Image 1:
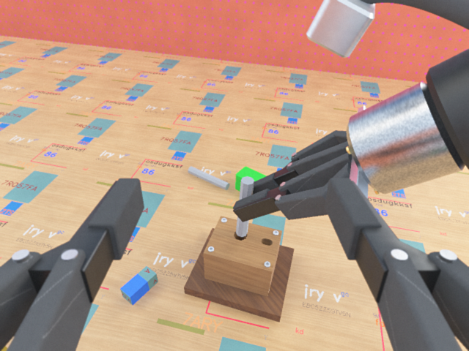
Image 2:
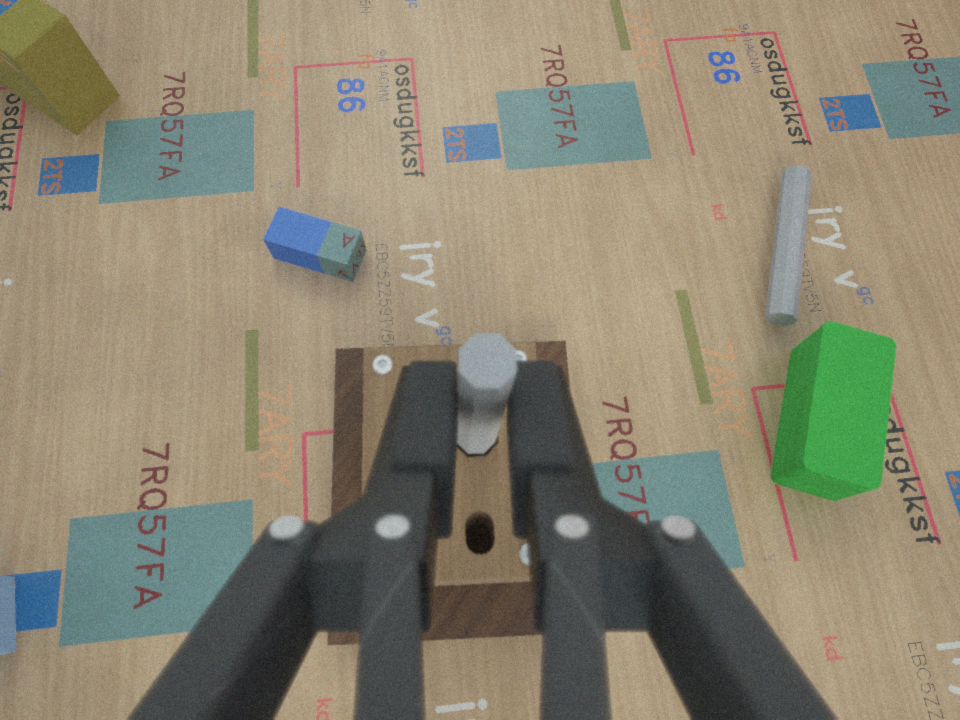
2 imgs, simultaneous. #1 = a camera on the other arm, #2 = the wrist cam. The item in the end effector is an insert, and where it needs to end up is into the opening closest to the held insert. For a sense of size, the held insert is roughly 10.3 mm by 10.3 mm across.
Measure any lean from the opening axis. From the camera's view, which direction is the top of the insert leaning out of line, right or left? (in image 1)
Right
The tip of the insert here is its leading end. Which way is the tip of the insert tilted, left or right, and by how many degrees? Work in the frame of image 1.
Left, 2 degrees
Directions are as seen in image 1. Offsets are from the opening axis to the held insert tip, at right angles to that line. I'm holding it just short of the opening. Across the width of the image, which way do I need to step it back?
To the left.
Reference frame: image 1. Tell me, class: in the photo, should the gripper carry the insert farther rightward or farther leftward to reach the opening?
It should carry it farther leftward.
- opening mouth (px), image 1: [240, 235]
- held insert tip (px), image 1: [241, 232]
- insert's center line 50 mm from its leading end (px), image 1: [246, 193]
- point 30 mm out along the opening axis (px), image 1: [241, 213]
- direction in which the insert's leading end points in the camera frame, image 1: [-0.06, 0.78, 0.62]
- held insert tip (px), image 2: [475, 434]
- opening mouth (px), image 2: [475, 434]
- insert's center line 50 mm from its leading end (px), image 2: [483, 383]
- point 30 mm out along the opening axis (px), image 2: [477, 404]
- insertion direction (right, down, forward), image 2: [-0.02, 0.34, 0.94]
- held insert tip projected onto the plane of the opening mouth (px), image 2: [475, 438]
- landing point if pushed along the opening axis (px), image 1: [241, 235]
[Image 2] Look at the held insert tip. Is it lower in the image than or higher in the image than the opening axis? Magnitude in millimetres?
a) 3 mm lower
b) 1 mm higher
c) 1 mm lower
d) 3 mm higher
c
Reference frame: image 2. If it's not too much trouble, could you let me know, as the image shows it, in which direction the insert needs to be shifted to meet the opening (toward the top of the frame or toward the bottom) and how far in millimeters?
Toward the top of the frame, 1 mm
